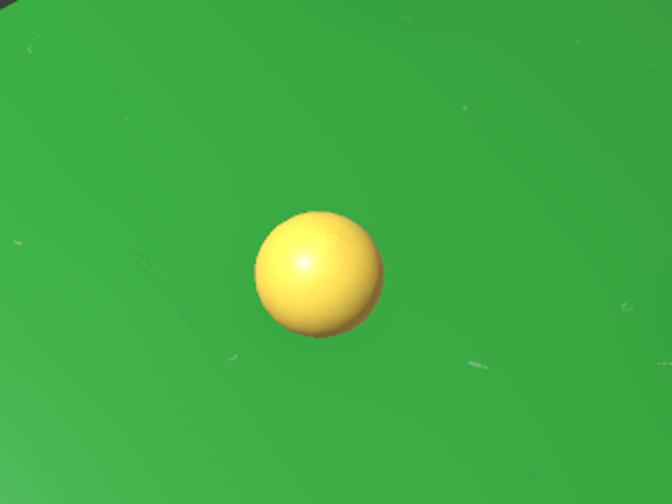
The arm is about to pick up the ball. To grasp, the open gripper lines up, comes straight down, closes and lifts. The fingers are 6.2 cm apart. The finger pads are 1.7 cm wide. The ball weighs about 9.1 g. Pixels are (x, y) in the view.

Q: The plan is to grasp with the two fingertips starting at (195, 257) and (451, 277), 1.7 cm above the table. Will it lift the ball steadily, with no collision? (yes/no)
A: yes
